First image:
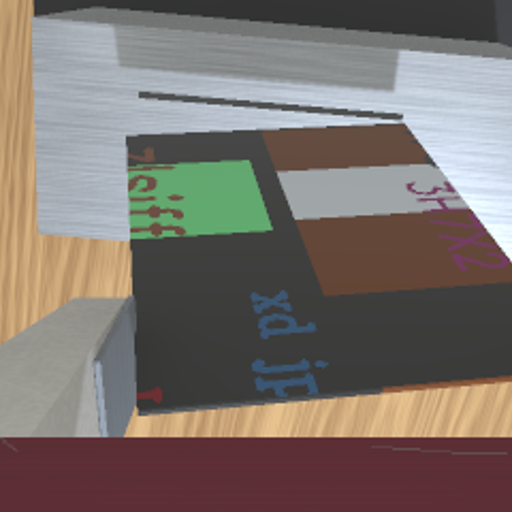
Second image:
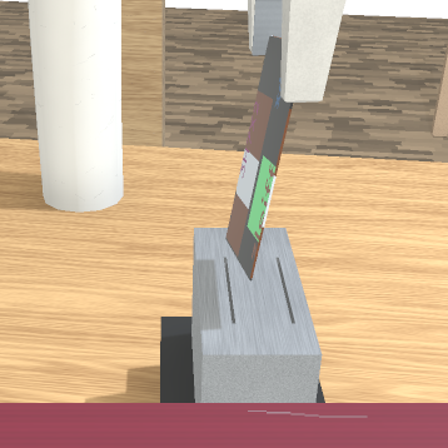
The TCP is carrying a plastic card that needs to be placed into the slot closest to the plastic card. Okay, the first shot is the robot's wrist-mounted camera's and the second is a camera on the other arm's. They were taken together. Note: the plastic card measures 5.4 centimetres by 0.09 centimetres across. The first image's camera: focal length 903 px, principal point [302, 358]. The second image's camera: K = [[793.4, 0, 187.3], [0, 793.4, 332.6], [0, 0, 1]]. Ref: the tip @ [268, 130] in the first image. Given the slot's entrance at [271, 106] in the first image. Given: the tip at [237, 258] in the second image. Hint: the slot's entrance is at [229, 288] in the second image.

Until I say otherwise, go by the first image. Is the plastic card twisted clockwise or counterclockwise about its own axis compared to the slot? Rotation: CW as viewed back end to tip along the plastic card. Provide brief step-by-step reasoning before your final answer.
Across its tip, its midline runs from [133, 137] to [397, 125]
Matched to the slot, that would run from [133, 126] to [395, 135]
So it's rolled about 5° counterclockwise
Answer: counterclockwise
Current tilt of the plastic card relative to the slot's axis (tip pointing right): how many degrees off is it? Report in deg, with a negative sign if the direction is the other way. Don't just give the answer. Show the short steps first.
Tip at [268, 130]
50 mm back along its center line: [316, 249]
If it were straight, that would be at [255, 186]
The difference has a component of 60.1 px right
At about 6.91 px/mm, that's 60.1 / 6.91 = 8.7 mm
Its back end leans asin(8.7 / 50) = 10° that way, so its tip points left
Answer: -10
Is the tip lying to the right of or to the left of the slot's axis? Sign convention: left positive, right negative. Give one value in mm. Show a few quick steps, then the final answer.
Tip at [268, 130], slot at [271, 106]
Gap along the axis ≈ 13.9 mm
Pushed straight in, it lands at [270, 120]
Its miss has a component of 0.8 px left
Scale that way ≈ 4.85 px/mm
Offset = 0.8 / 4.85 = 0.2 mm
Answer: +0.2
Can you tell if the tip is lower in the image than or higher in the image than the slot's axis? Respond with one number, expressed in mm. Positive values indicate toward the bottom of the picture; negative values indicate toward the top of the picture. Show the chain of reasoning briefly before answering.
Tip at [268, 130], slot at [271, 106]
Gap along the axis ≈ 13.9 mm
Pushed straight in, it lands at [270, 120]
Its miss has a component of 14.1 px toward the bottom of the picture
Scale that way ≈ 4.98 px/mm
Offset = 14.1 / 4.98 = 2.8 mm
Answer: +2.8
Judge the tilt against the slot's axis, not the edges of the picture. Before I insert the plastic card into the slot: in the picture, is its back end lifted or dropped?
Dropped
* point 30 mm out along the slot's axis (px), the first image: [265, 128]
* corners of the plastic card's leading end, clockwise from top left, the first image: [133, 134], [397, 122], [396, 127], [133, 139]
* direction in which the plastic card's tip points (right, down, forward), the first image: [-0.17, -0.56, 0.81]
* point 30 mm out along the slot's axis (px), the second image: [232, 223]
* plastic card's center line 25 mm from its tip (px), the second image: [250, 199]
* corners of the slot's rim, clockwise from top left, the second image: [223, 258], [226, 258], [235, 321], [231, 321]
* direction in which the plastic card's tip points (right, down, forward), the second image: [-0.19, 0.91, 0.37]
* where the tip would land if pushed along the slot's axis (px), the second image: [235, 287]
